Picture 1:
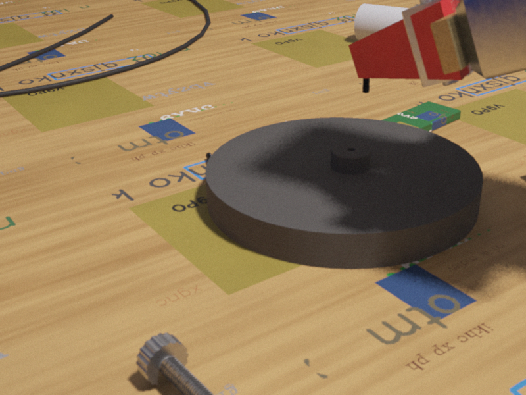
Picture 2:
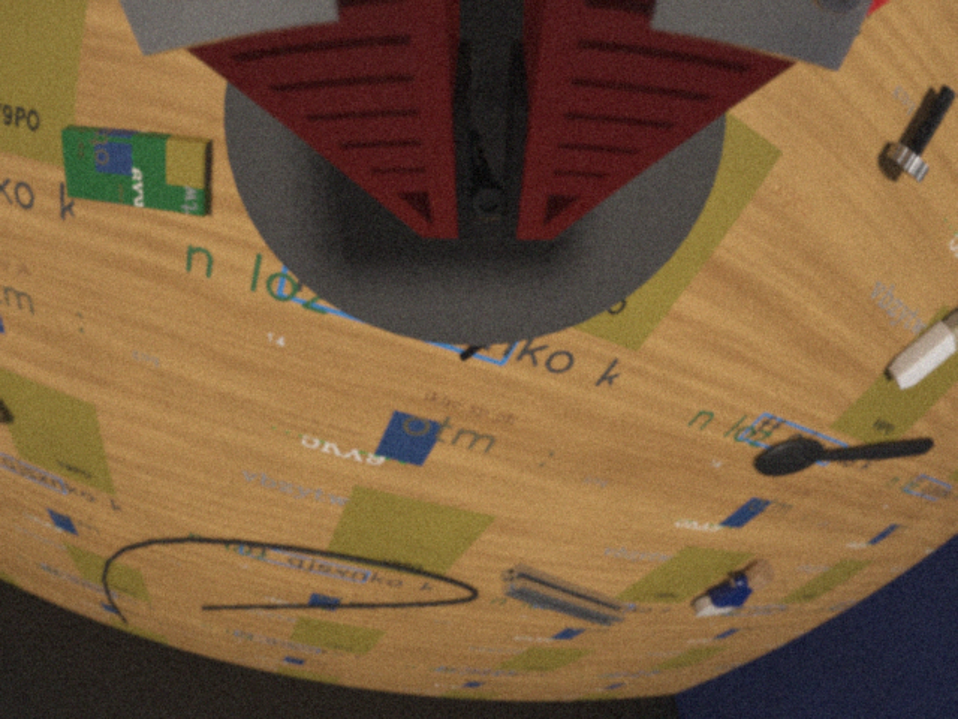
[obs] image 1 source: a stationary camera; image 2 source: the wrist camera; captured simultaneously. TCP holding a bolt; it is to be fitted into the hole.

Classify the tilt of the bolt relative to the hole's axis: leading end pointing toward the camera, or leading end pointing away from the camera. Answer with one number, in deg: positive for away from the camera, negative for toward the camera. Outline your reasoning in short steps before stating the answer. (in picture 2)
If it were straight, the bolt would be seen about 19° from end-on
It's seen about 18° from end-on
Its back end leans 19 - 18 = 1° toward the camera, so its leading end points away from the camera
Answer: +1

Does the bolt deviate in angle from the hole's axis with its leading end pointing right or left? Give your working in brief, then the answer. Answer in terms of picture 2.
Leading end at [475, 153]
20 mm back along its center line: [488, 203]
If it were straight, that would be at [479, 206]
The difference has a component of 8.9 px right
At about 8.22 px/mm, that's 8.9 / 8.22 = 1.1 mm
Its back end leans asin(1.1 / 20) = 3° that way, so its leading end points left
Answer: Left

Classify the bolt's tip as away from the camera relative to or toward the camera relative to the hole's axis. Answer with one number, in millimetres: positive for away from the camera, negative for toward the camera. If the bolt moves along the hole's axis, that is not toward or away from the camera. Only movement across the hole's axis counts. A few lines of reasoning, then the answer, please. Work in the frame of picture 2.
Picture 2: leading end at [475, 153], hole at [472, 137]
Picture 1: leading end at [365, 92], hole at [351, 149]
Let g be the gap along the axis, d the offset away from picture 2's camera, and s the offset to the right in picture 2
s ≈ 0.3 mm
In picture 2 it looks 2.6 mm out along the axis: 0.29 g + 0.96 d = 2.6
In picture 1 it looks 23.5 mm out along the axis: 0.92 g + 0.14 d - 0.37 s = 23.5
Solving: g = 26.5 mm, d = -5.3 mm
Answer: -5.3

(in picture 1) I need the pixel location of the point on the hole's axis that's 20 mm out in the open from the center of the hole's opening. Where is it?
[352, 105]

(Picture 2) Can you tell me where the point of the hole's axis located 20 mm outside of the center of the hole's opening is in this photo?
[475, 171]

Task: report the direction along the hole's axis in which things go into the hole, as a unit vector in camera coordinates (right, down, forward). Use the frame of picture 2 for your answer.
[-0.03, -0.66, 0.75]

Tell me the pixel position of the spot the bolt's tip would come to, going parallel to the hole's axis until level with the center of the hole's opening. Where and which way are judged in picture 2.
[472, 112]

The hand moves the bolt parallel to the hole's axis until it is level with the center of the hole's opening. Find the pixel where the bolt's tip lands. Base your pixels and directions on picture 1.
[362, 152]
